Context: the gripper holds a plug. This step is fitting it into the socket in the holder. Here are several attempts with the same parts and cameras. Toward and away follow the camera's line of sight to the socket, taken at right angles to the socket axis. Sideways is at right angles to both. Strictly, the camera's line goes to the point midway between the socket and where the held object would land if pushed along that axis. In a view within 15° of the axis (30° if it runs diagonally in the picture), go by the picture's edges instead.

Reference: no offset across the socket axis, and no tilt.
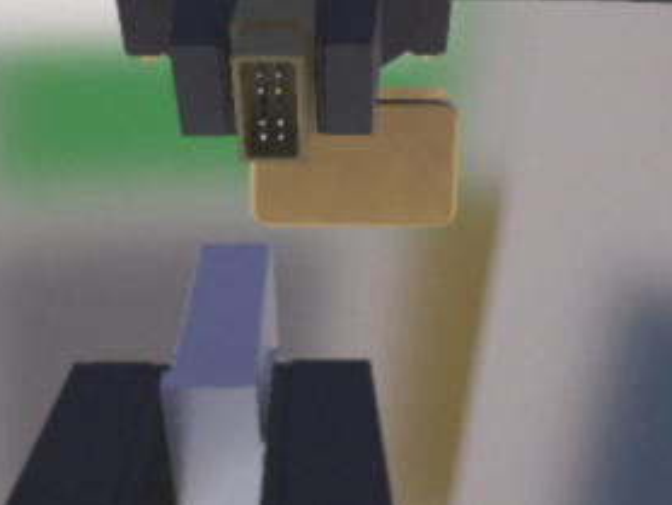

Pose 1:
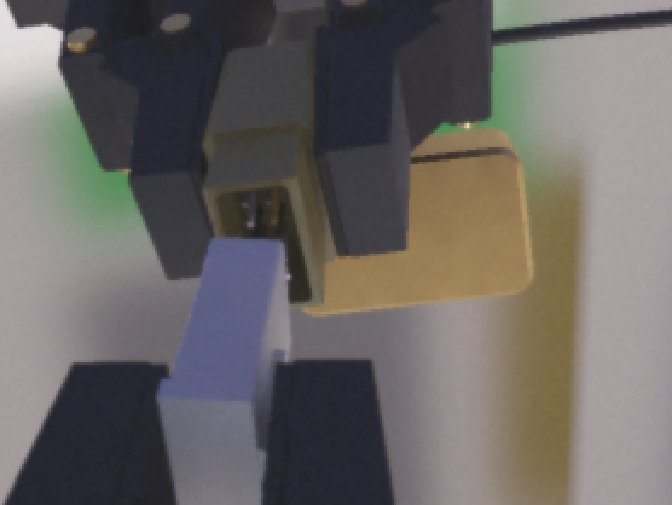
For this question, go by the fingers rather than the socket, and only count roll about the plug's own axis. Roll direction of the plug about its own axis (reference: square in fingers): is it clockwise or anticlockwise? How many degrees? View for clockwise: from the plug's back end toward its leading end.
0 degrees
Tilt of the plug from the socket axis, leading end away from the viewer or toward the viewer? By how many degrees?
Toward, 6 degrees
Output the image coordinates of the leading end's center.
[253, 292]
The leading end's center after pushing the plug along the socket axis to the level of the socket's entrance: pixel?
[257, 259]

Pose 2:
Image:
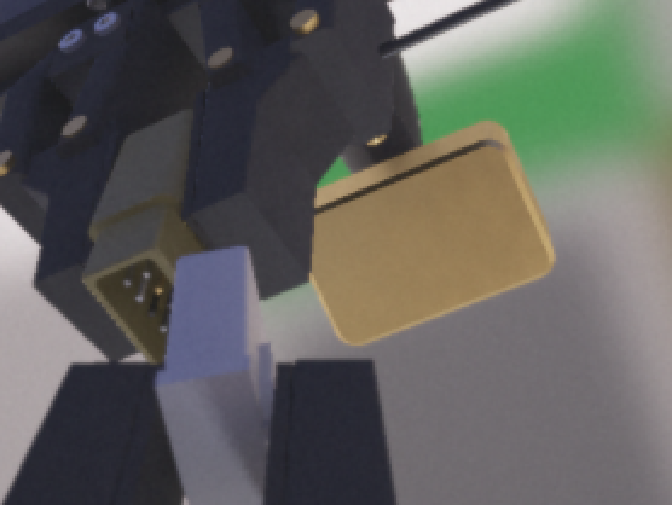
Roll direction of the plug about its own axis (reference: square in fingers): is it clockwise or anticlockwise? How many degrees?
Anticlockwise, 7 degrees
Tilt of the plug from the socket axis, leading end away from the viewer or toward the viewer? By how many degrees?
Away, 5 degrees
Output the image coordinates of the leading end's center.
[225, 311]
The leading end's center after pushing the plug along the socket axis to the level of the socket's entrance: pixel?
[233, 265]

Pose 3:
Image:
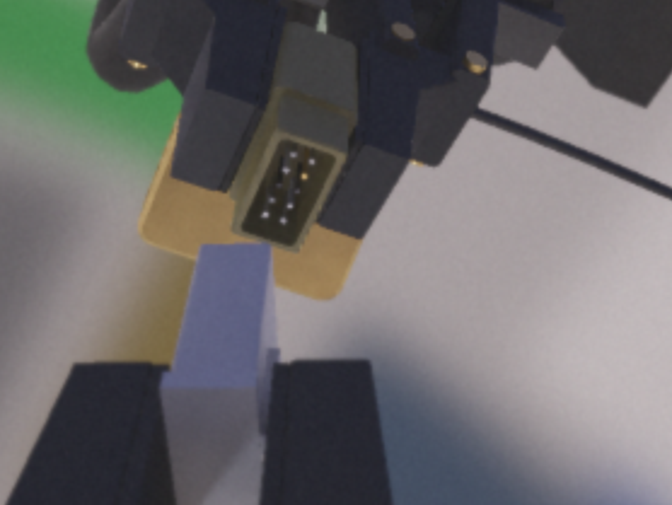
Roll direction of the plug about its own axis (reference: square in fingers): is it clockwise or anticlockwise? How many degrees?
0 degrees
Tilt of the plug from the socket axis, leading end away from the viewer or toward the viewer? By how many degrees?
0 degrees
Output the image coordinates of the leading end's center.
[240, 300]
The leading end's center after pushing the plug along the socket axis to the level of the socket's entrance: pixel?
[261, 166]

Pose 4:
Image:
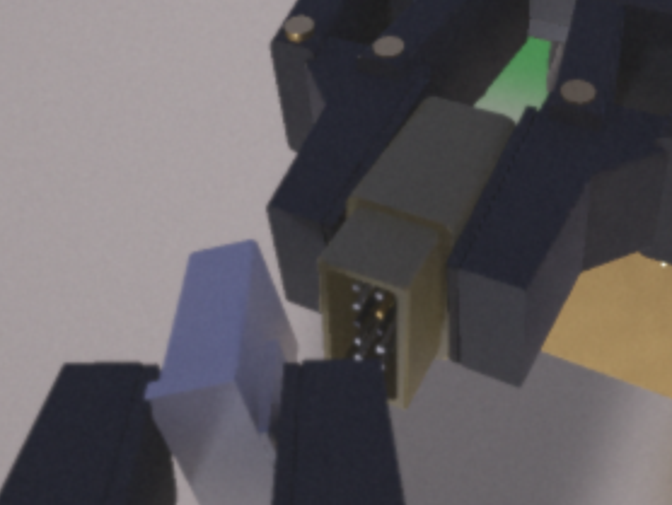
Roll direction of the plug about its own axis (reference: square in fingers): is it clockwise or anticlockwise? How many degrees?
Anticlockwise, 15 degrees
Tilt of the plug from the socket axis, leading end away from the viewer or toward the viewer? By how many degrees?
Away, 17 degrees
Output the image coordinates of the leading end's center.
[245, 300]
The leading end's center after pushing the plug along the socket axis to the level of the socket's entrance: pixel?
[255, 287]

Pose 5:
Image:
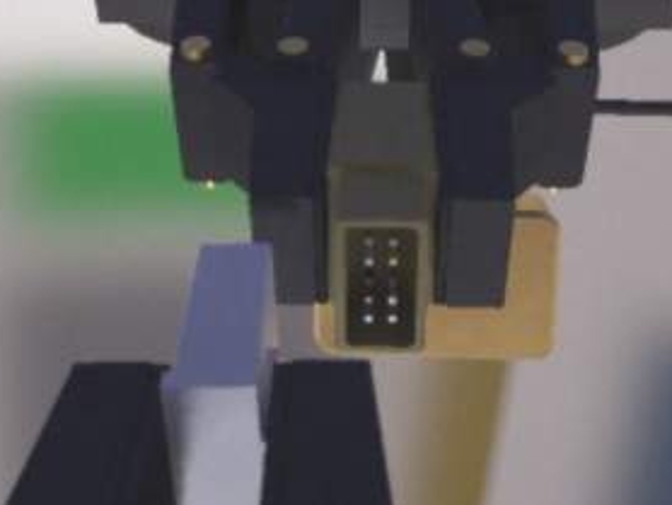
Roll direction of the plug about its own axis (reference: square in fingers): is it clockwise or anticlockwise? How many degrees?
0 degrees
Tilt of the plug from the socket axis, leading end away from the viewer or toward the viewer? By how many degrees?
Toward, 2 degrees
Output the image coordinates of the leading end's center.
[240, 300]
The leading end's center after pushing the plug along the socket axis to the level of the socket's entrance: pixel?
[244, 283]

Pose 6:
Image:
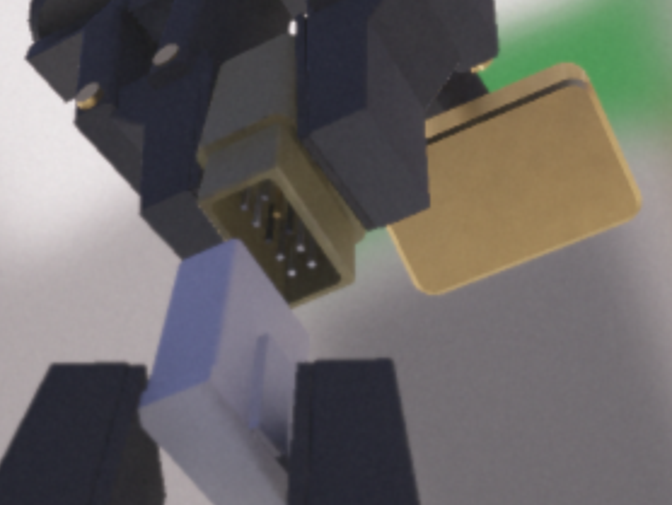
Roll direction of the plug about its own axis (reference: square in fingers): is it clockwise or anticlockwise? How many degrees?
Anticlockwise, 27 degrees
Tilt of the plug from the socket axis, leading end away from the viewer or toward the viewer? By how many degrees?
0 degrees
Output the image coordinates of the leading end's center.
[246, 300]
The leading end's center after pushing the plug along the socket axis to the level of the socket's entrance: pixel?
[251, 265]

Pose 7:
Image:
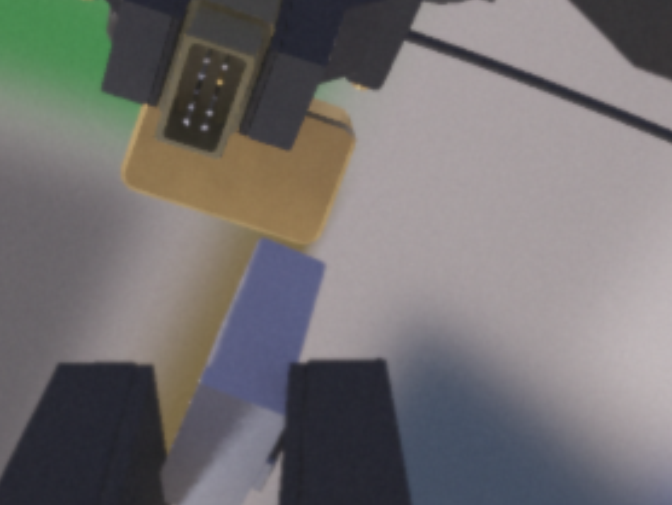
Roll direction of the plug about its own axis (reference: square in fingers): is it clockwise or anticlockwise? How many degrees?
Clockwise, 21 degrees
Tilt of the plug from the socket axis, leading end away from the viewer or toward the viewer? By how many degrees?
Toward, 3 degrees
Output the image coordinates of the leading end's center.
[271, 299]
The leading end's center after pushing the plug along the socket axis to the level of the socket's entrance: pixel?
[300, 121]
